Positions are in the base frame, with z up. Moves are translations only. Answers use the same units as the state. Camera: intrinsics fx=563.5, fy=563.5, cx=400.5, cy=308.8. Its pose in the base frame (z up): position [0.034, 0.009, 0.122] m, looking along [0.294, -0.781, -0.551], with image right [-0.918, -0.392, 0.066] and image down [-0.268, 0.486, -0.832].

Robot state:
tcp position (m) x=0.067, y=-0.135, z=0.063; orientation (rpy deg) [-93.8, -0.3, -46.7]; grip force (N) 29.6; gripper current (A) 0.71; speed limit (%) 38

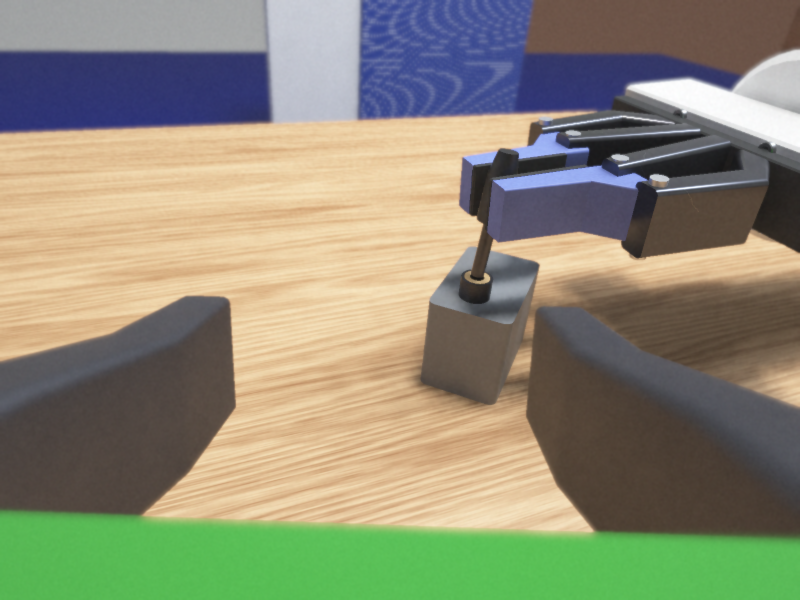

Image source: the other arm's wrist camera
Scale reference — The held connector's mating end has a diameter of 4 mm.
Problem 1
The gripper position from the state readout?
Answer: x=0.067, y=-0.135, z=0.063
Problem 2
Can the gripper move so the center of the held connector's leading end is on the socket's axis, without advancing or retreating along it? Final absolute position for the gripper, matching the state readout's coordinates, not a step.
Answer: x=0.067, y=-0.135, z=0.063
